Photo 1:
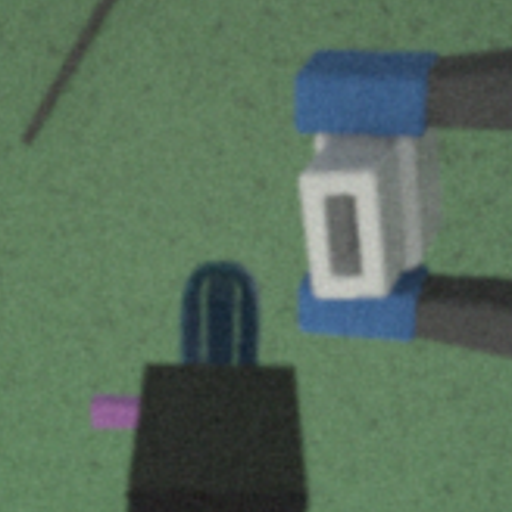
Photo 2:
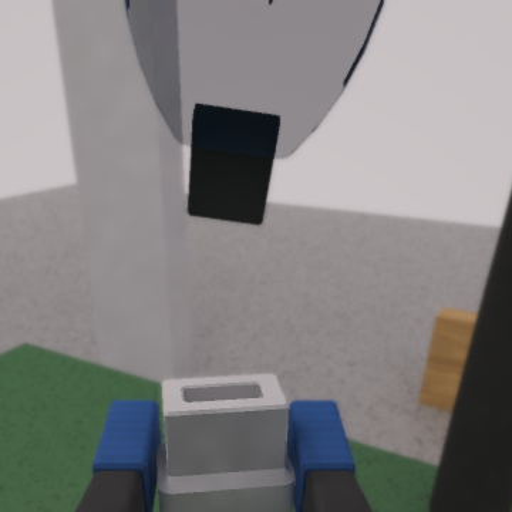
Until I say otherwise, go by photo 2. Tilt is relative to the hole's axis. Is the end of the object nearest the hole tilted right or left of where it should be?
left
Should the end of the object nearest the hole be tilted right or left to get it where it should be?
right
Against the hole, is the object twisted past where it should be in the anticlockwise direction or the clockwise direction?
clockwise
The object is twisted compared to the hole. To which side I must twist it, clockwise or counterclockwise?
Counterclockwise
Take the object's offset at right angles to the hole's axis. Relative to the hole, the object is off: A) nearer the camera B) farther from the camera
B
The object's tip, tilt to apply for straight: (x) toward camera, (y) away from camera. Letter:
x
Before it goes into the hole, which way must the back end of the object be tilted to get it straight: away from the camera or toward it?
The back end must be tilted 21° away from the camera.
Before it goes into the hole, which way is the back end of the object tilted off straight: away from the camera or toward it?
The back end is tilted 21° toward the camera.
